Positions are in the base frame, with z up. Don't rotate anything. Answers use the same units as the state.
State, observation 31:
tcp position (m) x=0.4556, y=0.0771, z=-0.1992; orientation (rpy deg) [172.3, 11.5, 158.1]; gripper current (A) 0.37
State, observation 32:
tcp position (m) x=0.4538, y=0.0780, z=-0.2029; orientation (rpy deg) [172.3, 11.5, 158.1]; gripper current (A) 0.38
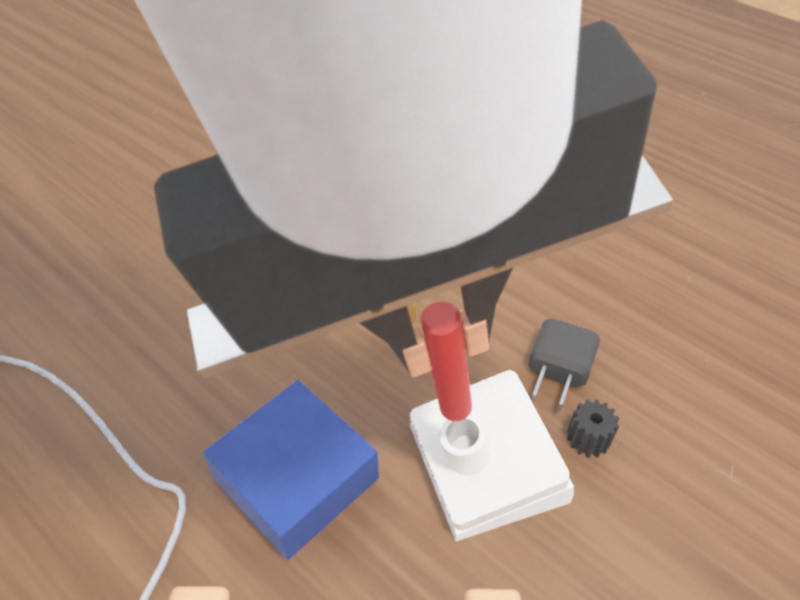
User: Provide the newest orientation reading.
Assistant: [172.3, 11.5, 158.1]
